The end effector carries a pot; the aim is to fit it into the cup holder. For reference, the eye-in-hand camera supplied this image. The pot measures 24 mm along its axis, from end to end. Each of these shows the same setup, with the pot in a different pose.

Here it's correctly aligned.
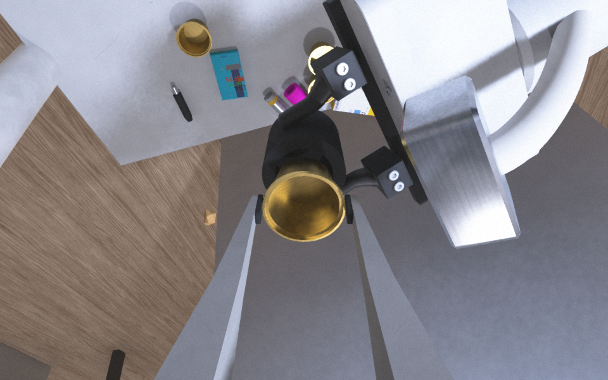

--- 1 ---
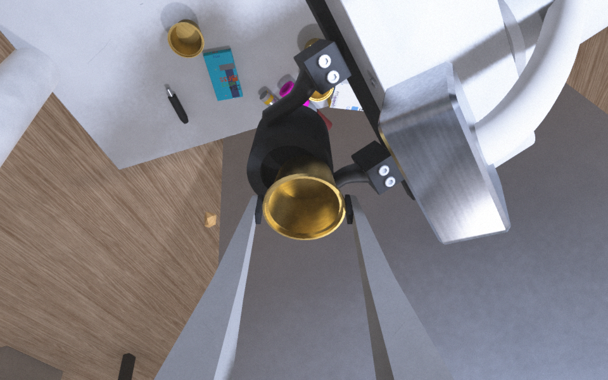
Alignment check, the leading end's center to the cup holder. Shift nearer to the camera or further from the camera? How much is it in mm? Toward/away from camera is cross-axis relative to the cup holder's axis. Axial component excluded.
Nearer, 2 mm
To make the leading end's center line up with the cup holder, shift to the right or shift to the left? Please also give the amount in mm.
Left, 7 mm
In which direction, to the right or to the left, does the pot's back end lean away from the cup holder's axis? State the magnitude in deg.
Left, 1°
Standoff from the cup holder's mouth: 2 mm

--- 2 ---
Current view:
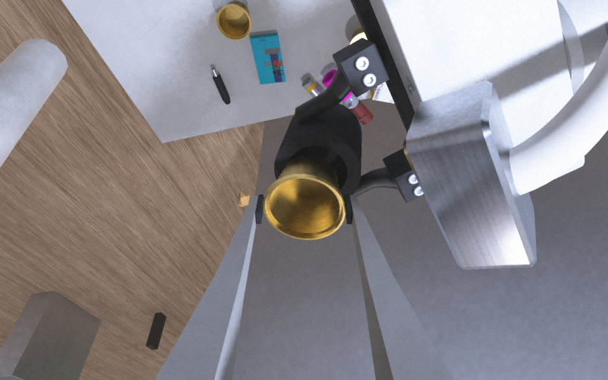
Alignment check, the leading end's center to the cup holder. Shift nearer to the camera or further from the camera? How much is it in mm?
Nearer, 3 mm
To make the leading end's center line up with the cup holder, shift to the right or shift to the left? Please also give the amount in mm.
Right, 3 mm
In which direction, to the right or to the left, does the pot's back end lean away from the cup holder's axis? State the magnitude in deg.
Right, 2°
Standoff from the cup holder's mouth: 2 mm

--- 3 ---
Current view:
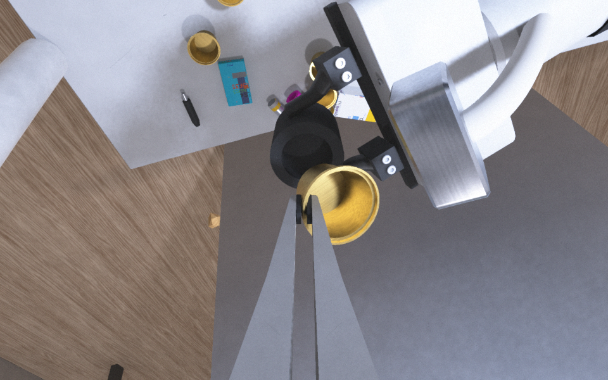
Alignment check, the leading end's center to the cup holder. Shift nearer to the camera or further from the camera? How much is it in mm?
Nearer, 2 mm
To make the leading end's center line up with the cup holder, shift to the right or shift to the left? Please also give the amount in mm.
Left, 7 mm
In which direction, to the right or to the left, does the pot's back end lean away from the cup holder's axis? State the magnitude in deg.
Right, 19°
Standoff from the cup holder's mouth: 35 mm

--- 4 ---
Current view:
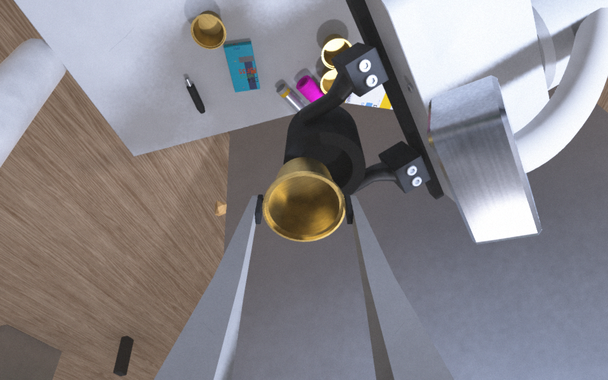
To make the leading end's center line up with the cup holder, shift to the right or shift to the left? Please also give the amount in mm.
Right, 10 mm
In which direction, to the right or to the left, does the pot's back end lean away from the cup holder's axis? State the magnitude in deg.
Right, 1°
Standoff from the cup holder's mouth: 11 mm
